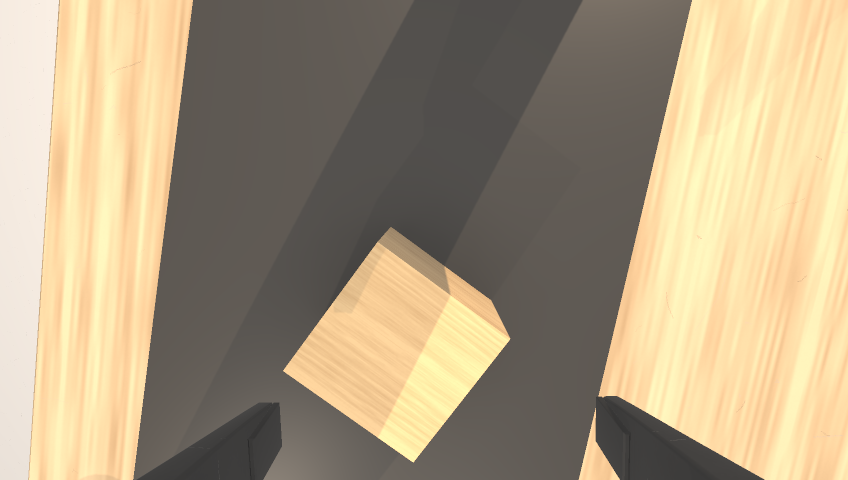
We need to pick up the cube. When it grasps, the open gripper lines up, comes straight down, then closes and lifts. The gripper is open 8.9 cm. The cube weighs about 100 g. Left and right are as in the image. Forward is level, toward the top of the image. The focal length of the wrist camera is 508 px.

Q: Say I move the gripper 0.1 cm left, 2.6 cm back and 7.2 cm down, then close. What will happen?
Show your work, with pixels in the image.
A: Open fingertips: [330, 401] and [537, 397]
Their height above the table: 1.2 cm
Way in: clear.
The fingers overlap it by 4.3 cm from their tips.
They meet a corner or a slope.
That's too steep for friction to hold.
Answer: It slips out as the fingers close.
